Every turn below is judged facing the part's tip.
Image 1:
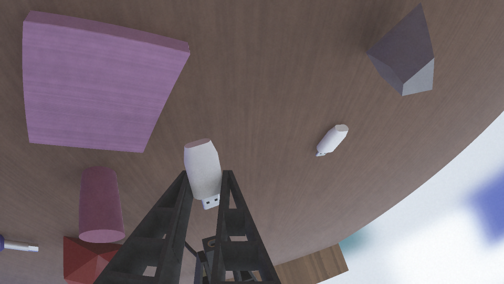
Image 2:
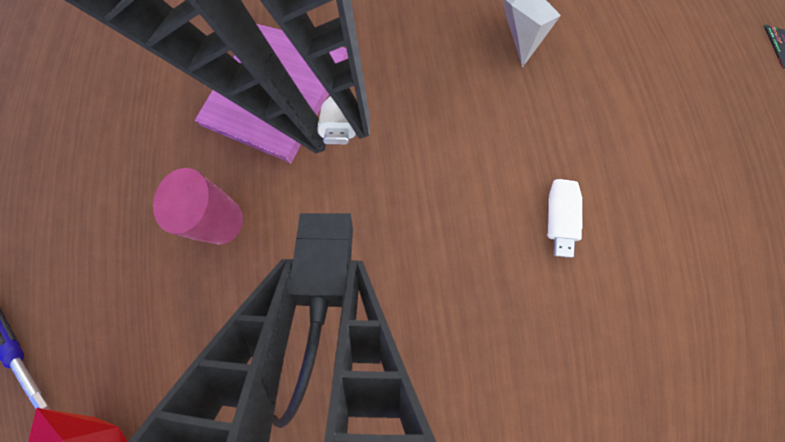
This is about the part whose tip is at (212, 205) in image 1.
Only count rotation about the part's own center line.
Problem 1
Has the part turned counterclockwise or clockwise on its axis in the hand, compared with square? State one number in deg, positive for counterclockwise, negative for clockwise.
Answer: -26
